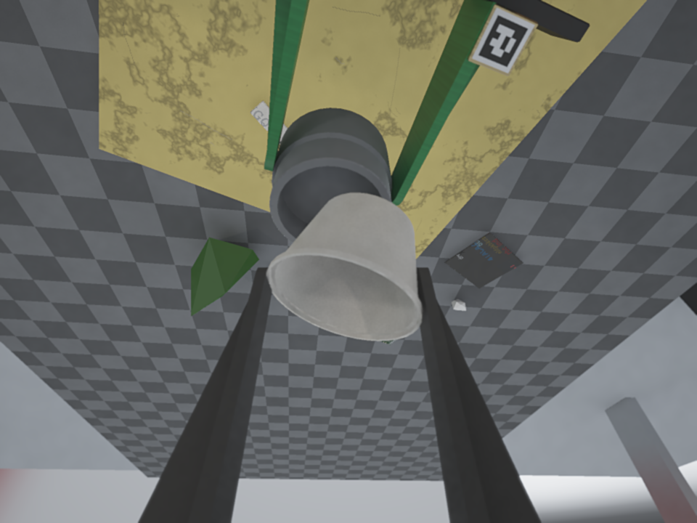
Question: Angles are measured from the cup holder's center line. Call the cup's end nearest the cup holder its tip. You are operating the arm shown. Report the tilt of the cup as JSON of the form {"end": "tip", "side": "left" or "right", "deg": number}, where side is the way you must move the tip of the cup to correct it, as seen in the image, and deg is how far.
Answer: {"end": "tip", "side": "left", "deg": 16}
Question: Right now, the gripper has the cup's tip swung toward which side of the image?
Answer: Right
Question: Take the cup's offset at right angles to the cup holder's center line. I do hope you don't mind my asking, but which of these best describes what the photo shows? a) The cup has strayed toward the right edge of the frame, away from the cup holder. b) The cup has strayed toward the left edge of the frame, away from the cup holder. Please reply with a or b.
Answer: a
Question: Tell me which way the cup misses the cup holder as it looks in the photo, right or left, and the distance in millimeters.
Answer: Right, 16 millimeters
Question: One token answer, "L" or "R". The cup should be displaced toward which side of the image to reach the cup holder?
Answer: L
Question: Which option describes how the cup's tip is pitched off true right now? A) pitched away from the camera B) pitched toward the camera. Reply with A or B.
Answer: B
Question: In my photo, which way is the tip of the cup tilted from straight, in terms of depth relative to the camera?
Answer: Toward the camera
